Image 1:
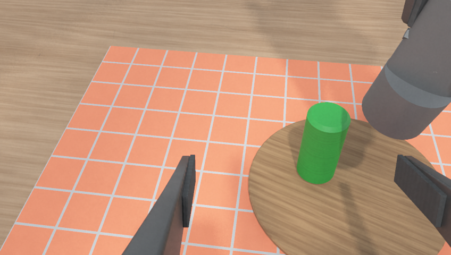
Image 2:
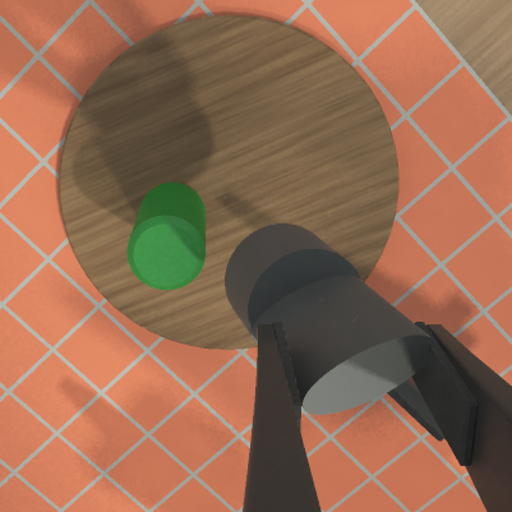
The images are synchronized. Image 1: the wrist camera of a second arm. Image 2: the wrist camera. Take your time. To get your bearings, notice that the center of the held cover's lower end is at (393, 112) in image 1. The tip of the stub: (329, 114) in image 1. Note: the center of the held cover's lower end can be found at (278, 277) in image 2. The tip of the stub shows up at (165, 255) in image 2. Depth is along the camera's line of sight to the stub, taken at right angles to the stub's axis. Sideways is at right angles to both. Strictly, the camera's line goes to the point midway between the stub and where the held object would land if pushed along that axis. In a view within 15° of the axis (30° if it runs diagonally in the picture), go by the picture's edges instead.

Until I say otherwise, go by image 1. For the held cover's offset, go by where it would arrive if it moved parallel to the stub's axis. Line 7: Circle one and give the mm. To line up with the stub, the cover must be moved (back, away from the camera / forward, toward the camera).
Back, away from the camera, 12.4 mm

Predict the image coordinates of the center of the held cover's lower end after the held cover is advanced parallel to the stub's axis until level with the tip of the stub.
(378, 147)

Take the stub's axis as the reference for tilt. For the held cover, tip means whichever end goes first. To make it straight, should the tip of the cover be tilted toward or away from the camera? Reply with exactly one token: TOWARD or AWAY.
TOWARD

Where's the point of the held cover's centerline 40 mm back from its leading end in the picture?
(445, 47)

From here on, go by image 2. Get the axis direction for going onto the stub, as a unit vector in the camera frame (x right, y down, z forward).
[0.00, -0.32, 0.95]

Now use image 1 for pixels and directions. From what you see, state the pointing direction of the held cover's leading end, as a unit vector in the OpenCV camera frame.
[-0.12, 0.54, 0.83]

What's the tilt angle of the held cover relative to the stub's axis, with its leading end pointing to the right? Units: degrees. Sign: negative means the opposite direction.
-11

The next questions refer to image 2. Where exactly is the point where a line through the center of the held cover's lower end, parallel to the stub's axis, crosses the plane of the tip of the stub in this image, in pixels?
(271, 250)

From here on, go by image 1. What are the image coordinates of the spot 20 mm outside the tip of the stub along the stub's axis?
(337, 84)

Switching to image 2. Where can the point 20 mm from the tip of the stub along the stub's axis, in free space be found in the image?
(162, 278)

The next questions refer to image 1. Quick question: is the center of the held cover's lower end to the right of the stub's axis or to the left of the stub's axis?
right

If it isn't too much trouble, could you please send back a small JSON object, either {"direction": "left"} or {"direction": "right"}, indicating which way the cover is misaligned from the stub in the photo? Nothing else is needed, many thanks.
{"direction": "right"}
